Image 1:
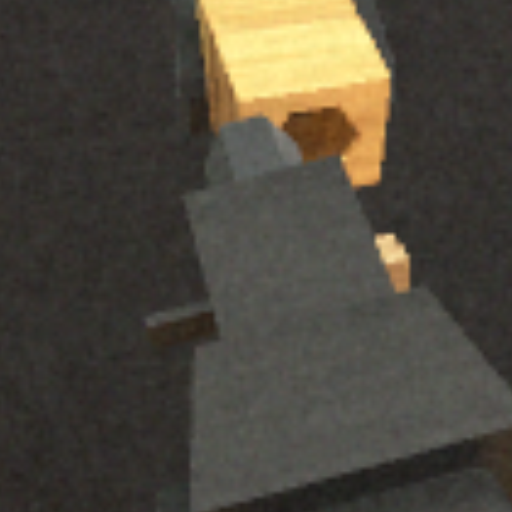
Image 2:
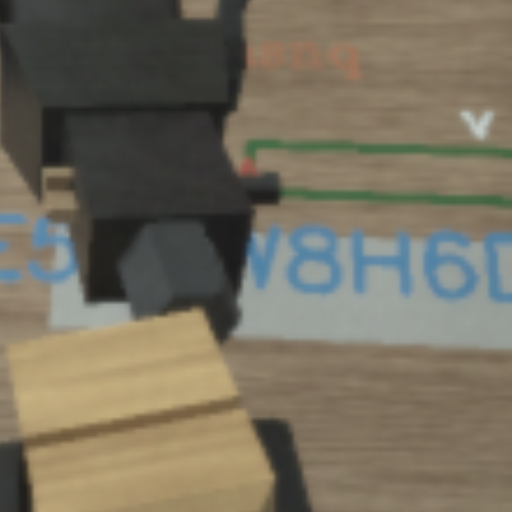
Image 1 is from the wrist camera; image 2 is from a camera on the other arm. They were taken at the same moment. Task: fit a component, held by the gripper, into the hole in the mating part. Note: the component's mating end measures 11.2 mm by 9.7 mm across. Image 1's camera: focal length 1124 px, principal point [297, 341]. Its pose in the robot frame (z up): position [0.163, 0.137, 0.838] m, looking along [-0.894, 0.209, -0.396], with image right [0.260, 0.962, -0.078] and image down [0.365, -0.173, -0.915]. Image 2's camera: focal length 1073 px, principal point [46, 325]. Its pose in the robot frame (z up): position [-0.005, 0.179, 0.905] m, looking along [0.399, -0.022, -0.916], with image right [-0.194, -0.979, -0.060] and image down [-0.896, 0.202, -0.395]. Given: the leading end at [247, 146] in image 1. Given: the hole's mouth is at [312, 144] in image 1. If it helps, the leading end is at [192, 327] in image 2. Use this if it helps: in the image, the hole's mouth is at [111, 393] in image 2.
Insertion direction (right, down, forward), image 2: [0.14, 0.60, -0.79]
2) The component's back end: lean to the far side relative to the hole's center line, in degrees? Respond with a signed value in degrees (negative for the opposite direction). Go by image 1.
-3
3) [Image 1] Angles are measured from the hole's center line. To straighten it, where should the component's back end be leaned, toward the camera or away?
It should be leaned away from the camera.
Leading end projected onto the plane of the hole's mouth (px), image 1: [241, 130]
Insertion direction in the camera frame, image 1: [-0.27, -0.75, 0.60]
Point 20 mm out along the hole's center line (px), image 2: [78, 279]
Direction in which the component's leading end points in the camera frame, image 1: [-0.24, -0.74, 0.63]
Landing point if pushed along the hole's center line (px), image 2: [199, 346]
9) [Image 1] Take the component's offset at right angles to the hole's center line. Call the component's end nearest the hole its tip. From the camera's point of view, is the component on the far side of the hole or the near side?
The near side
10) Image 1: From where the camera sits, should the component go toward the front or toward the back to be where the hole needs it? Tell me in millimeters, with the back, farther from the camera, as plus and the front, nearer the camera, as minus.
+6.5 mm
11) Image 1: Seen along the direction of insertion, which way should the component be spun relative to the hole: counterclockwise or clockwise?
It should be spun clockwise.
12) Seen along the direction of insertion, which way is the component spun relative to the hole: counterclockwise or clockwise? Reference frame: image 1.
It's spun counterclockwise.
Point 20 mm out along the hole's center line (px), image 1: [361, 259]
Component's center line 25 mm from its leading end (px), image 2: [145, 191]
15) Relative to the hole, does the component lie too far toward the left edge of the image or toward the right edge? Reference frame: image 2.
It lies too far toward the right edge.
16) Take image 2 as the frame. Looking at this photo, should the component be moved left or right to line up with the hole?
It should be moved left.
